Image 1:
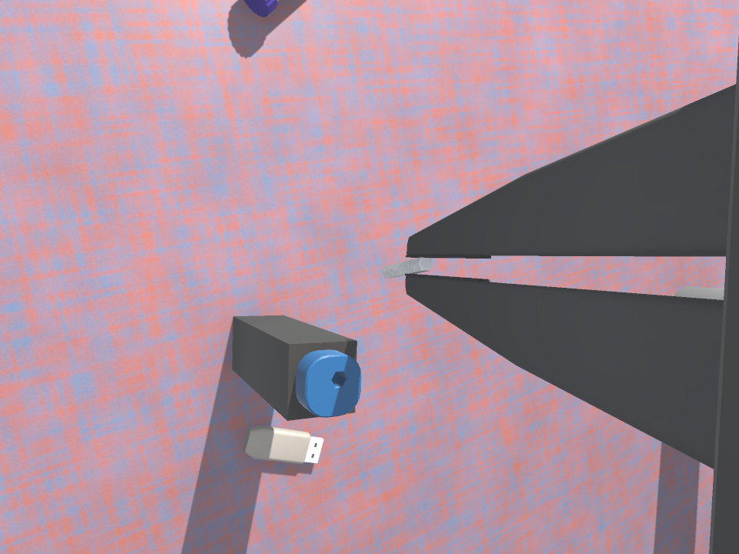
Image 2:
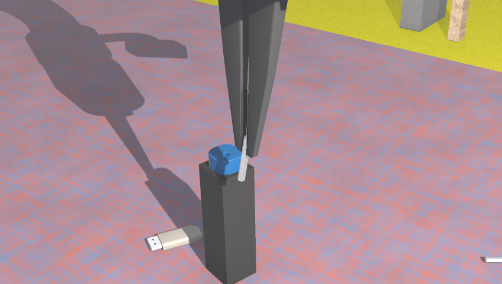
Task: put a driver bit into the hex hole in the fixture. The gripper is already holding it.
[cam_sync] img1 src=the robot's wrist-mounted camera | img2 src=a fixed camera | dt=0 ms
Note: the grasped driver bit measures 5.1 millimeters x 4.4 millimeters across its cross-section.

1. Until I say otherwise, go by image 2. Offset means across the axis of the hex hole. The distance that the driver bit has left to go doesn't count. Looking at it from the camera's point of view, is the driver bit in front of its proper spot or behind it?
front
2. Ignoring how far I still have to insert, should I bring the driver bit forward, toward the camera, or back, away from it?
I should bring it back.
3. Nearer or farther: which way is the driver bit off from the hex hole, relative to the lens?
Nearer
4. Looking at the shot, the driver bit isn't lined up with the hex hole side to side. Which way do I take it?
Left
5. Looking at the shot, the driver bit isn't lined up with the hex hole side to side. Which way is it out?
Right
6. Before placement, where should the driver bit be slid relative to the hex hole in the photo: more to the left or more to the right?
It should be slid more to the left.
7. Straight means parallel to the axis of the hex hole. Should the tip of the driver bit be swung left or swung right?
It should be swung right.
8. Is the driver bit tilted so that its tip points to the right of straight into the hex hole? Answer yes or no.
no
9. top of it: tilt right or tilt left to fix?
left
